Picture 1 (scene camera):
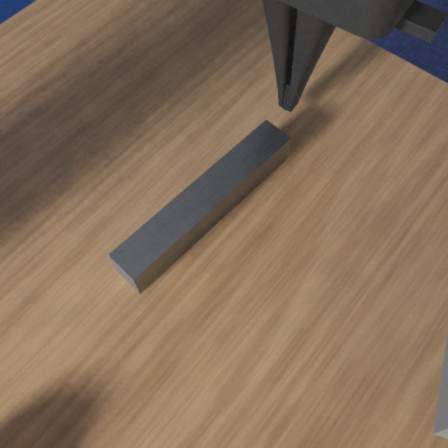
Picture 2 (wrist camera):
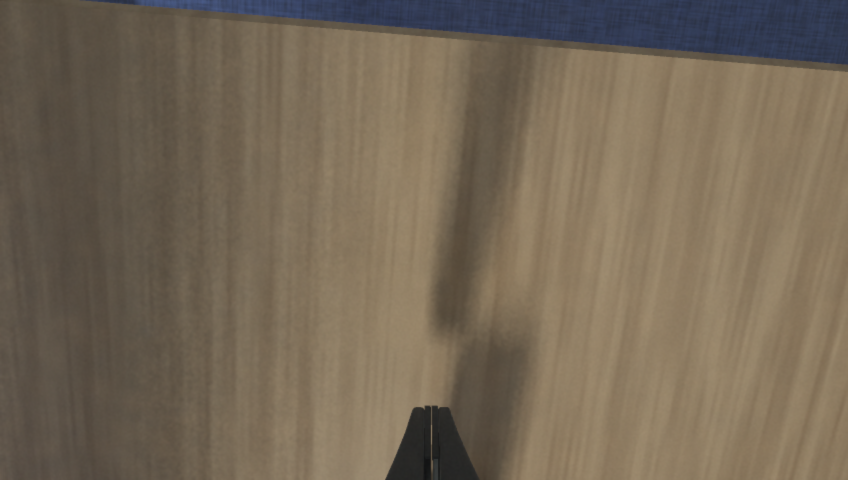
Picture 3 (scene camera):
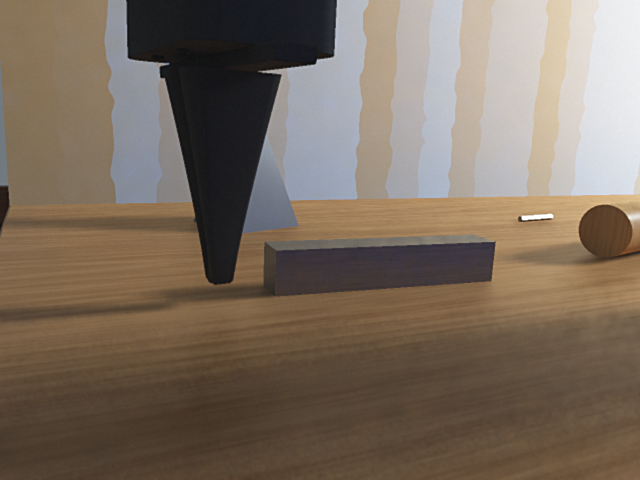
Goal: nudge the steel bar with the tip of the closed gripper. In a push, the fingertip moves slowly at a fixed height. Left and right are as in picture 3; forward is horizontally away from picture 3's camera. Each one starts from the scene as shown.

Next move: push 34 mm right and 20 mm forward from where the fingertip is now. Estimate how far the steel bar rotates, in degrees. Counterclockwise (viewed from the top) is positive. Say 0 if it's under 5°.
0

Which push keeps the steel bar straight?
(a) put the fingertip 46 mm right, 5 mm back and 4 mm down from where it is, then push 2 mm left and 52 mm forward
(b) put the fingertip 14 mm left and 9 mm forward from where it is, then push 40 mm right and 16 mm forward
(b)

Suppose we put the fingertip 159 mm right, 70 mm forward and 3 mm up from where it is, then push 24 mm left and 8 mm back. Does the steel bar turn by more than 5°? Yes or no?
No

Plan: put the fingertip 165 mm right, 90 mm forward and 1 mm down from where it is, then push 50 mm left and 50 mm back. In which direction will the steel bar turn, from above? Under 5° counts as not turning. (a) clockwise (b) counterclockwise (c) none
a

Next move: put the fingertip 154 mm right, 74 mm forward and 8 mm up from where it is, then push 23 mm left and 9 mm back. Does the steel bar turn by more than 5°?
No.

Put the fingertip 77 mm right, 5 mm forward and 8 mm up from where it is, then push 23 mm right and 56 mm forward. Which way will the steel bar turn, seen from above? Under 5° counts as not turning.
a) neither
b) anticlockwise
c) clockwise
b

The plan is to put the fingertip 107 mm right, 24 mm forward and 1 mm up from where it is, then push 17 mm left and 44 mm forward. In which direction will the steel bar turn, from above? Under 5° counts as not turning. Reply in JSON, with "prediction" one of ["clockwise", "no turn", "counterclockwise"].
{"prediction": "counterclockwise"}

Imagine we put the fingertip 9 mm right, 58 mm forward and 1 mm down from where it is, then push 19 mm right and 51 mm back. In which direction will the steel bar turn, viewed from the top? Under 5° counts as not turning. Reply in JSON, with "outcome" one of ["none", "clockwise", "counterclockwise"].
{"outcome": "counterclockwise"}

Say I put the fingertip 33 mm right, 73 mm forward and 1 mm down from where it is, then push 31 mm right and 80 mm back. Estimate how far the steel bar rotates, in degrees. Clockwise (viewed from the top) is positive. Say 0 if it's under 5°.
-46

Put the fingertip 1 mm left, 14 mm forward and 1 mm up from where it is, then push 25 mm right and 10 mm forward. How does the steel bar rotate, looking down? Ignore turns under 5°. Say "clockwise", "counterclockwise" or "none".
none

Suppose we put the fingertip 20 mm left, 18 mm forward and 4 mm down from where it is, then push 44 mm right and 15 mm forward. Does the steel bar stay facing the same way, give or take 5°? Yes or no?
Yes

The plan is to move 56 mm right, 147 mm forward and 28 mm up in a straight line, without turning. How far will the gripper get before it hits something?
About 33 mm
